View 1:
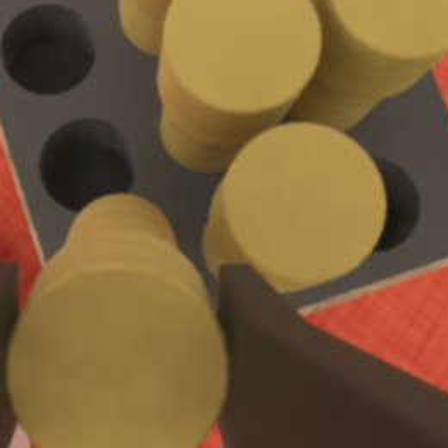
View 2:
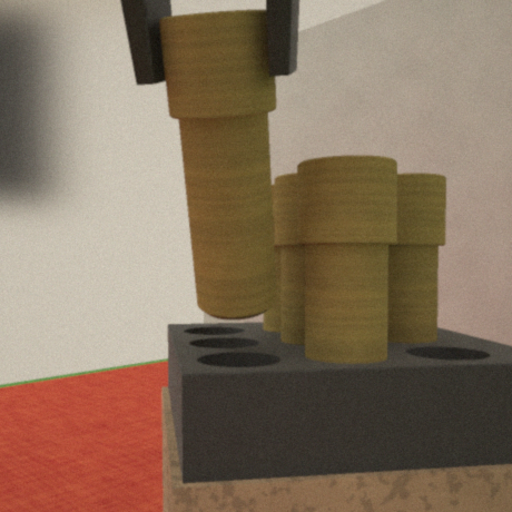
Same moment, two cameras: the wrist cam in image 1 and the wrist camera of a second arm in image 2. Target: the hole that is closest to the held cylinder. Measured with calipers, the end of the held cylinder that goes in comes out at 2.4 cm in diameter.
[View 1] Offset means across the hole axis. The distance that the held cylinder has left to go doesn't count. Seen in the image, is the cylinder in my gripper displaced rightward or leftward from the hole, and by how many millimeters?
Leftward, 1.9 mm

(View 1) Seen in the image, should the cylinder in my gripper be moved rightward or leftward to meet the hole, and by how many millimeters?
Rightward, 1.9 mm

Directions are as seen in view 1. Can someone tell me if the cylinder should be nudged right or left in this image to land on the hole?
It should be nudged right.

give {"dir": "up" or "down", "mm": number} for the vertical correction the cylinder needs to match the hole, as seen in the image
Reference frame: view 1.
{"dir": "down", "mm": 8.2}

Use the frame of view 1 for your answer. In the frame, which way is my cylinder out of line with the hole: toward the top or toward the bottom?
top

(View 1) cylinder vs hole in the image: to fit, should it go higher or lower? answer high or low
low

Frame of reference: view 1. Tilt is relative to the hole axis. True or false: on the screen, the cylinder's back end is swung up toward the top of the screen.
False
